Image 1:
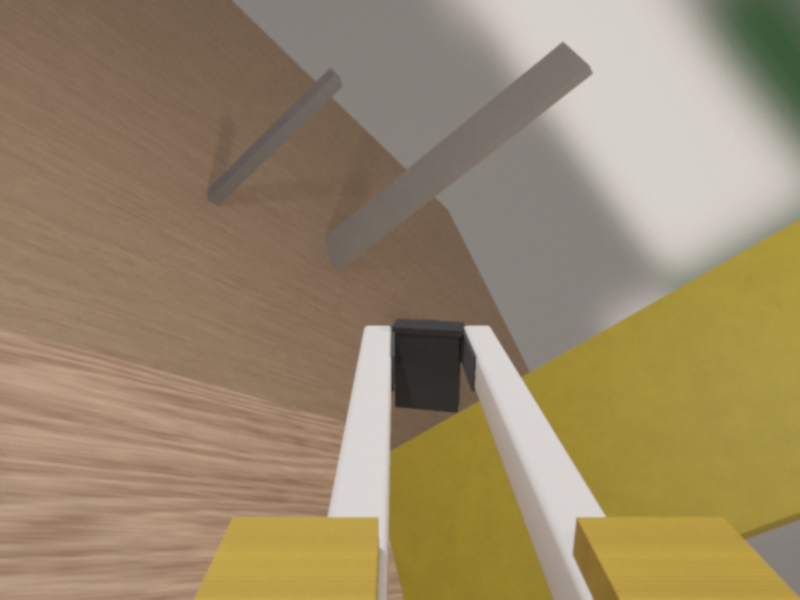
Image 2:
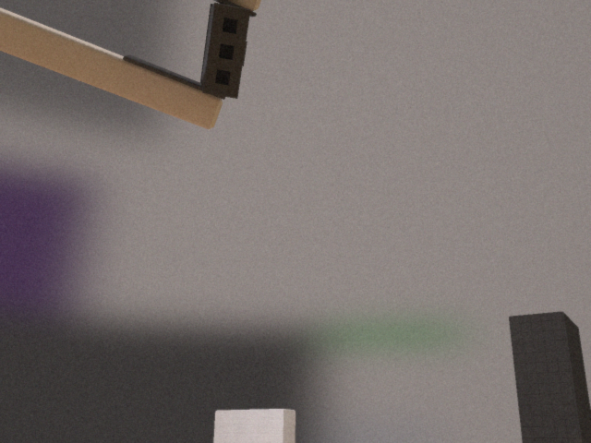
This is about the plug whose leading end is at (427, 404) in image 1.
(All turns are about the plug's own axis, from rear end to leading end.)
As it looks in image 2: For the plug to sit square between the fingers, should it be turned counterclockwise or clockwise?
clockwise
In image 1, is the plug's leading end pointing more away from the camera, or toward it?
away
